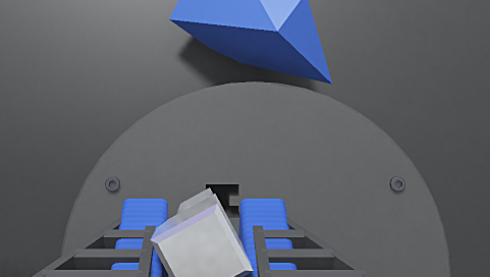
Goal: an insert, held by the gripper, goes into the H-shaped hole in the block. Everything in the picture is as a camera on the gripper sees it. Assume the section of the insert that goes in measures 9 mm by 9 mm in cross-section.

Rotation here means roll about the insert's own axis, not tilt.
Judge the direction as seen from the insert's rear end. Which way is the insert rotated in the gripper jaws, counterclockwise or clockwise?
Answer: counterclockwise
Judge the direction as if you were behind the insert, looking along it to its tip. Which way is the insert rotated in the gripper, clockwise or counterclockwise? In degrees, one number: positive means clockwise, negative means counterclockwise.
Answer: -28
